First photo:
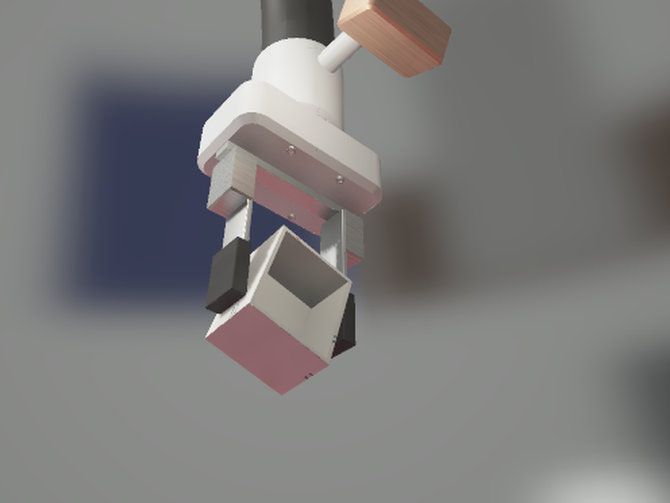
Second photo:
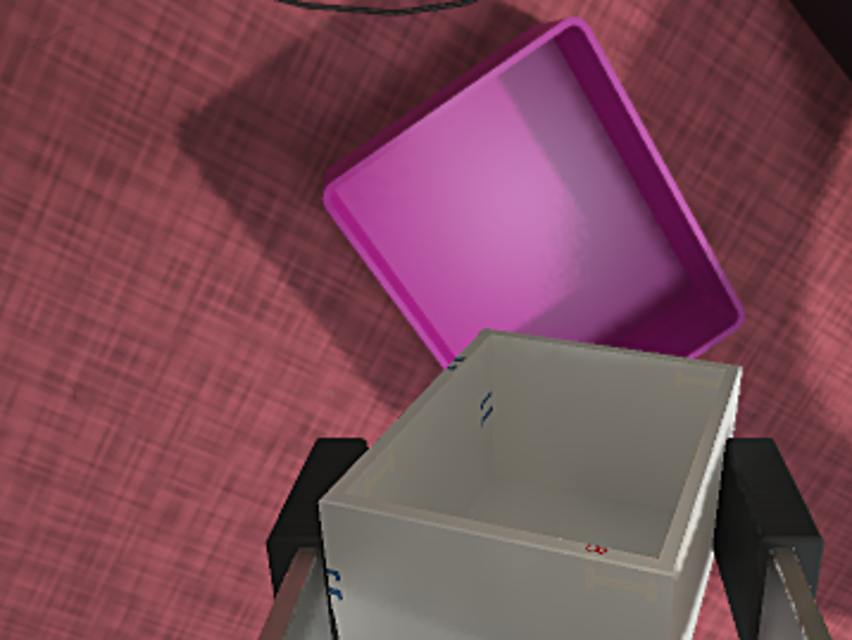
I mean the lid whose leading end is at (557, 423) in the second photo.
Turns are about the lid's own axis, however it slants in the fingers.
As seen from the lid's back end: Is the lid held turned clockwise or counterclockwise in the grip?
Counterclockwise
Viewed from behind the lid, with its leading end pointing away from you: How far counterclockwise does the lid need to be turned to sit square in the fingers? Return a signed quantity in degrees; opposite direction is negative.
-18
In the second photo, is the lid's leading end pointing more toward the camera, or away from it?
Toward
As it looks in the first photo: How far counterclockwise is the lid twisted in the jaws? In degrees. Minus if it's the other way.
-18
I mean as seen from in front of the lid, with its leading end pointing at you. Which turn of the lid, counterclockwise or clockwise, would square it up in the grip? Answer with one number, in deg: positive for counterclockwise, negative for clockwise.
18
